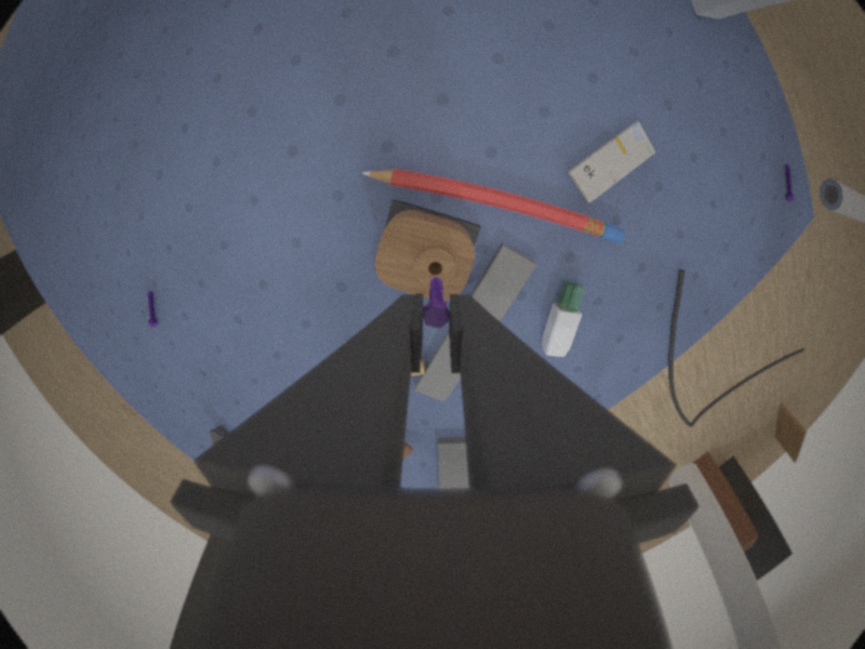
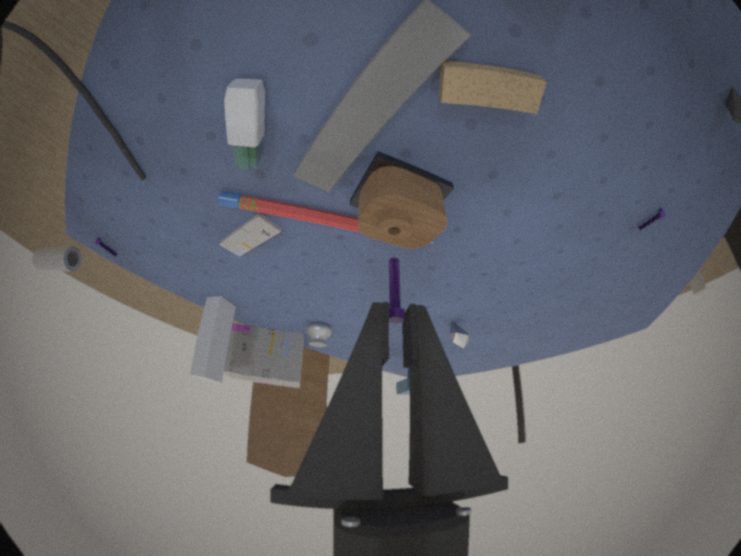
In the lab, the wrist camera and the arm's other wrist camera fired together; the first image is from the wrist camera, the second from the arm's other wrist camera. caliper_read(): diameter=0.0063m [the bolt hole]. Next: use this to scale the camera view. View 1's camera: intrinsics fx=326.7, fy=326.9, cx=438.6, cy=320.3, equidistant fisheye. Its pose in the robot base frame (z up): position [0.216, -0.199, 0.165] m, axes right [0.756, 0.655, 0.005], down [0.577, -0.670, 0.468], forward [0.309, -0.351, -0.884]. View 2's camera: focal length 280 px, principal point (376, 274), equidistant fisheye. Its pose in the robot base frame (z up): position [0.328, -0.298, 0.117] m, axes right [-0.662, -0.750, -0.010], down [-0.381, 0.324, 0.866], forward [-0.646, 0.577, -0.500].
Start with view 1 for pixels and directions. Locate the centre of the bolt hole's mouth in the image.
(435, 268)
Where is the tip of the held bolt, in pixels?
(436, 282)
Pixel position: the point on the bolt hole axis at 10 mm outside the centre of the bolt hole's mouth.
(435, 276)
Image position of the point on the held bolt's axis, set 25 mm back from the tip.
(436, 311)
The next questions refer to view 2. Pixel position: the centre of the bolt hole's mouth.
(394, 231)
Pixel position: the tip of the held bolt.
(394, 259)
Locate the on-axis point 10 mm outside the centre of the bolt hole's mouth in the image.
(394, 248)
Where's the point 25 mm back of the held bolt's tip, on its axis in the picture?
(395, 312)
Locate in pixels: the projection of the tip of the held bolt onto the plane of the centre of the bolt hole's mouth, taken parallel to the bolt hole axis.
(393, 230)
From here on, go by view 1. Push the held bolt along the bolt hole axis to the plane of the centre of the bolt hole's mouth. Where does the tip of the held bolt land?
(436, 268)
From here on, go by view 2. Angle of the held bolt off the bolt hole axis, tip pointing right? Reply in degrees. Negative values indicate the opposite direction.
0
